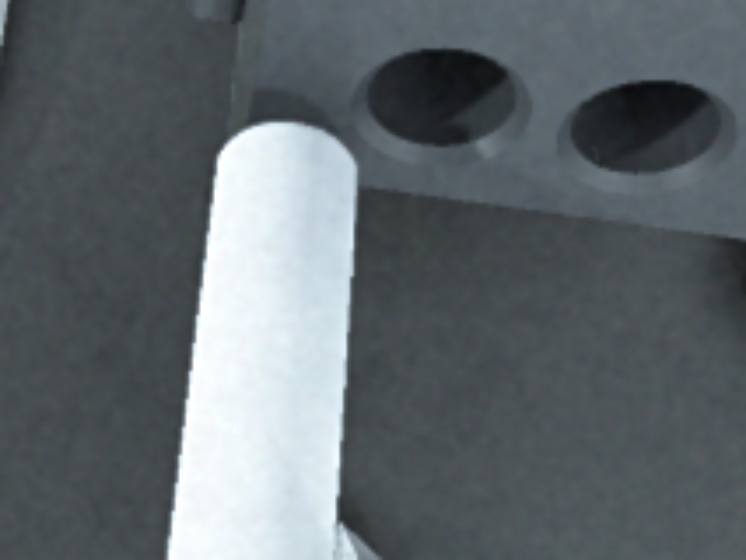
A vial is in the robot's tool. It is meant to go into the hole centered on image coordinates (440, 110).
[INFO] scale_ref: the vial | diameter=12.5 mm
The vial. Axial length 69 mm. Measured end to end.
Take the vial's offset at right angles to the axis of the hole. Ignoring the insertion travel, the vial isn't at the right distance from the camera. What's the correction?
Bring it closer to the camera.
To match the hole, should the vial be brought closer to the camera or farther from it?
Closer
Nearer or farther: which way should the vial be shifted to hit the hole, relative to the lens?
Nearer
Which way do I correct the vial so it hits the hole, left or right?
right
